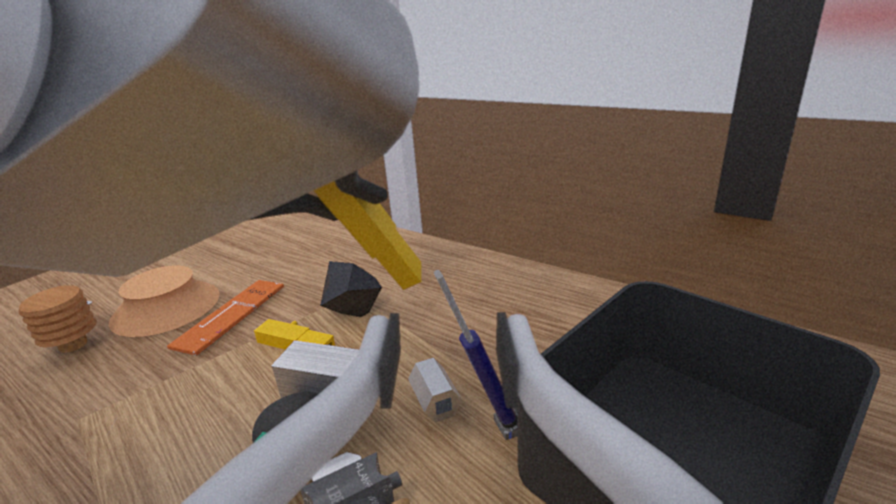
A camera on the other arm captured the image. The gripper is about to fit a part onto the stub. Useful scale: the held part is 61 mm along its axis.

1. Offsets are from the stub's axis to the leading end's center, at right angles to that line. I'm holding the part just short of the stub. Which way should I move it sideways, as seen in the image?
Right.
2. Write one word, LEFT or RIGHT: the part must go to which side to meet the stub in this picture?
RIGHT
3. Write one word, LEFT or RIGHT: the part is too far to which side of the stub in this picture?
LEFT
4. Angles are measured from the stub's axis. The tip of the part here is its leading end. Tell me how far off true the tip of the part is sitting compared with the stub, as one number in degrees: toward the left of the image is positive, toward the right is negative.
-10°
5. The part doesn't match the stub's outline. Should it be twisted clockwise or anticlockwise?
anticlockwise
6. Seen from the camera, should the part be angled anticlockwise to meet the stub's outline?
Yes
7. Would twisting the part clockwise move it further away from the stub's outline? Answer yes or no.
Yes
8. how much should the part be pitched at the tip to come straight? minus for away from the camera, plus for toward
+3°
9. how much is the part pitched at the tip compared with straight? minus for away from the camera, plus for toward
-3°
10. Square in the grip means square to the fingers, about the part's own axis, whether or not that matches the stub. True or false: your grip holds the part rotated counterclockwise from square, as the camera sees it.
True
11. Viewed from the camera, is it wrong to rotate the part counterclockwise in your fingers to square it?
Yes
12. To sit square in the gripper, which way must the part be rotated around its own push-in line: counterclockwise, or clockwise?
It must be rotated clockwise, by 11 degrees.
